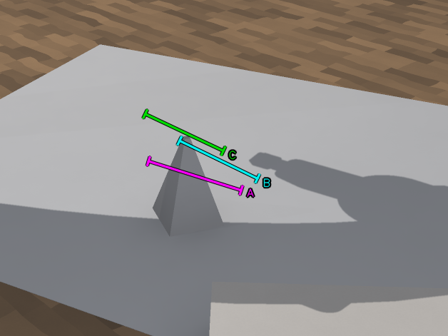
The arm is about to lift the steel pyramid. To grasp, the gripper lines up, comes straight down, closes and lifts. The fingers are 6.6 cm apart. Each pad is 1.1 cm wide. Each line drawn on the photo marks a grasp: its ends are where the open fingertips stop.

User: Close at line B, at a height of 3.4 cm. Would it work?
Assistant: No.
